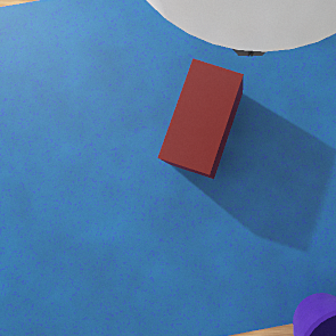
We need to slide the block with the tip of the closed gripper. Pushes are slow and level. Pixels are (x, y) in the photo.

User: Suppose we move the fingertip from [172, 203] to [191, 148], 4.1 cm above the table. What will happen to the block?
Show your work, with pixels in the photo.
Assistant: In the photo, it goes mostly up.
The center of mass is at [204, 122]. Projected to the push's height, it's at [201, 117].
The push's line passes through the center of mass.
Pushing up, through the center of mass, slides it with almost no turn.
Answer: It slides along with almost no turn.
